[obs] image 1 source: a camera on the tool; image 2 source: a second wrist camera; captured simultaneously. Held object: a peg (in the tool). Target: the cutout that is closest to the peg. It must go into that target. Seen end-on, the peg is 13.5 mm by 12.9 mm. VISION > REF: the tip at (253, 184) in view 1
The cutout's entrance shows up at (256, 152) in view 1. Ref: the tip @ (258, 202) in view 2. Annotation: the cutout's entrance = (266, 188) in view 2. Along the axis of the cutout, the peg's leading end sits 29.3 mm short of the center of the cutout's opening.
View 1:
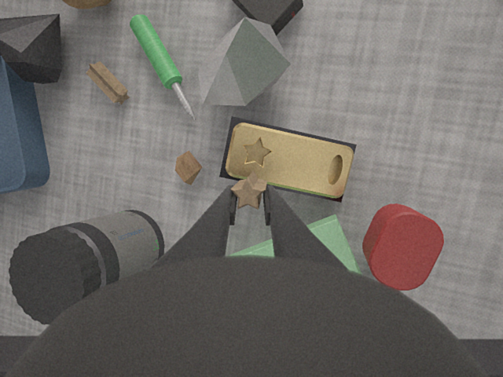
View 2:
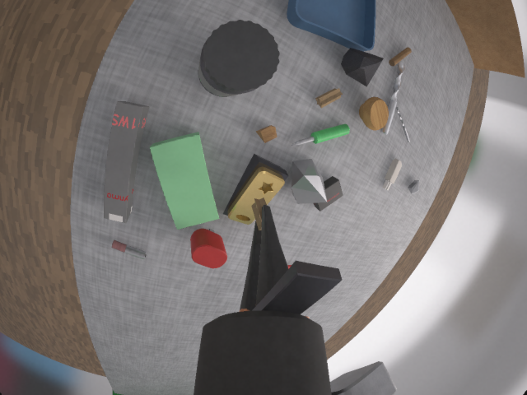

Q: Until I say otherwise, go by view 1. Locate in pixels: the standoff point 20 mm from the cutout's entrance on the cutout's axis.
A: (259, 154)
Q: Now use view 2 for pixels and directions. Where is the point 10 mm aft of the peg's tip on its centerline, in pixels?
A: (261, 209)
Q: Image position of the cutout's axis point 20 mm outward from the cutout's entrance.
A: (270, 201)
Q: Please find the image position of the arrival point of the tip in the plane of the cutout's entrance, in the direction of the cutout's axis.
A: (254, 182)
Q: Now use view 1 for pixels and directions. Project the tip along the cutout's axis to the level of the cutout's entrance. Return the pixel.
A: (251, 177)
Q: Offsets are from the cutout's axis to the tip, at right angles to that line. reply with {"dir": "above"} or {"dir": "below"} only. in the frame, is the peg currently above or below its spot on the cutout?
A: {"dir": "below"}
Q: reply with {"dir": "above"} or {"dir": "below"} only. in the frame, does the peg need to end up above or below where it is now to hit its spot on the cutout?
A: {"dir": "above"}
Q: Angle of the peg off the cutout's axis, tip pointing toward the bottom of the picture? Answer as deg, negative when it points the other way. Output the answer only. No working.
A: 1
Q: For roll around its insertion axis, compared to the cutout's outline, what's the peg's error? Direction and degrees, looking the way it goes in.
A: Counterclockwise 12°
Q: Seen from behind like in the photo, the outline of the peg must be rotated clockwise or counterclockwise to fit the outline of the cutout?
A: clockwise
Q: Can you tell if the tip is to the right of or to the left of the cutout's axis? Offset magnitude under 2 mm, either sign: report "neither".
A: left
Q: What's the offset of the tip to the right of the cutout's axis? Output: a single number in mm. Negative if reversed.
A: -3.4
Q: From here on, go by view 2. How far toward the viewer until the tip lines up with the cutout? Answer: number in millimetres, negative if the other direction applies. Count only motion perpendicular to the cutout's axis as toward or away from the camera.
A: -10.8
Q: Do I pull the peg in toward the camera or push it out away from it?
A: Push it out away from the camera, 10.8 mm.
